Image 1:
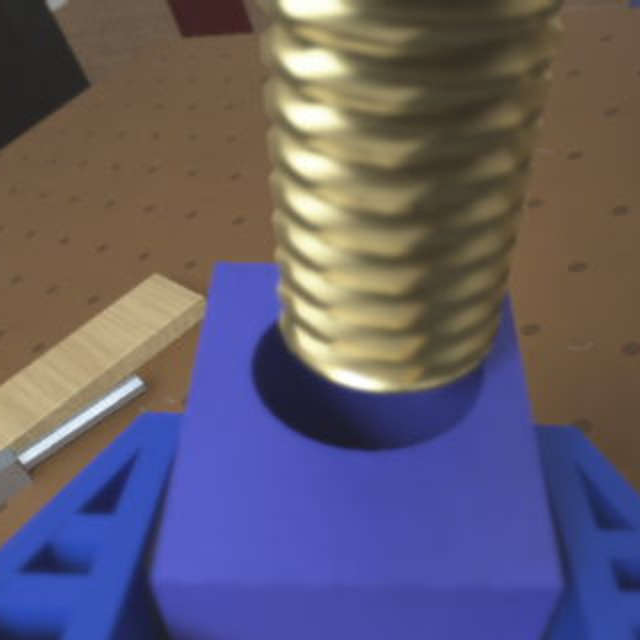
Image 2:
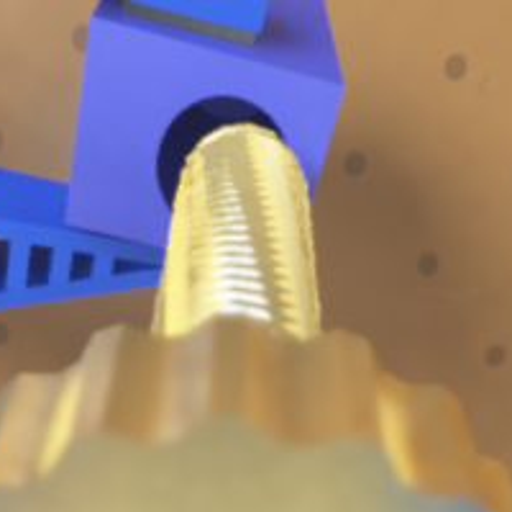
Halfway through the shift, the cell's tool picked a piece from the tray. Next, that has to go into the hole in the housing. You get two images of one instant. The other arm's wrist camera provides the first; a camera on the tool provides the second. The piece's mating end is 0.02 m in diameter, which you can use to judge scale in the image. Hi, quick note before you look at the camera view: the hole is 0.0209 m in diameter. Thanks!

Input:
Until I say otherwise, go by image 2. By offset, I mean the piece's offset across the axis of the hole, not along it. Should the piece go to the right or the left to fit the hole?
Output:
It should go to the left.

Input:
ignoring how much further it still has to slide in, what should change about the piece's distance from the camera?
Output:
make it closer

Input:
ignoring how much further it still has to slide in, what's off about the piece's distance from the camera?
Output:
it's too far
